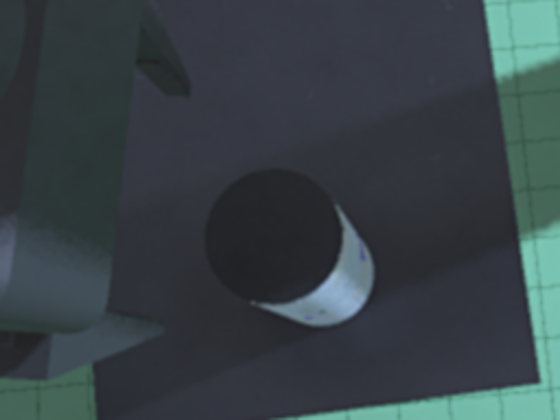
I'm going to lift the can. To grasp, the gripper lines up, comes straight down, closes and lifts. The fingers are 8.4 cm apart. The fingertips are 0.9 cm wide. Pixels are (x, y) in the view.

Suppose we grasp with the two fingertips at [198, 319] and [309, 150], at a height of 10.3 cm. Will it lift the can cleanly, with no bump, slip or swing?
Yes.
